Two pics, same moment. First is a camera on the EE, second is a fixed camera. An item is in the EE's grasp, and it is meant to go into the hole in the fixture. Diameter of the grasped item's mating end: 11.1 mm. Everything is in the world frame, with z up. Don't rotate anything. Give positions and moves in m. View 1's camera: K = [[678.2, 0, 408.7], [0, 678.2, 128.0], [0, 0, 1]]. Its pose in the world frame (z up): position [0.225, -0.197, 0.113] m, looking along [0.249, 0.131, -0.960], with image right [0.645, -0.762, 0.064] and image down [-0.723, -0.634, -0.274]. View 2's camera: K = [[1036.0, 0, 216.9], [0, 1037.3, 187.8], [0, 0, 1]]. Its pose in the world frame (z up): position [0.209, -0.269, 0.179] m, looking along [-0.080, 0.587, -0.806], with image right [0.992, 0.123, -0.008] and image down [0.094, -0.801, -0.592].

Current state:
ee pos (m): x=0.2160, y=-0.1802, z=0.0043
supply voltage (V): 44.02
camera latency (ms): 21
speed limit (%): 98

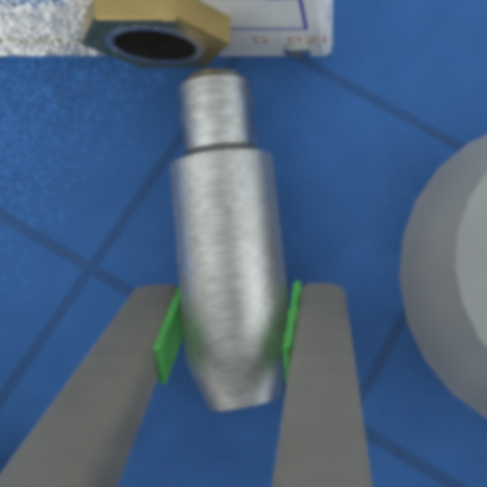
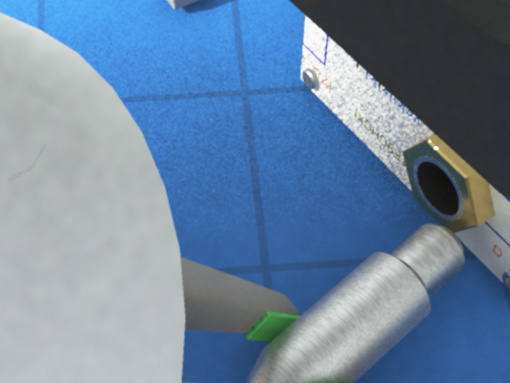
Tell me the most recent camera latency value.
21 ms
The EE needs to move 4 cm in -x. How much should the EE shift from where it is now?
x=-0.0400, y=0.0000, z=0.0000
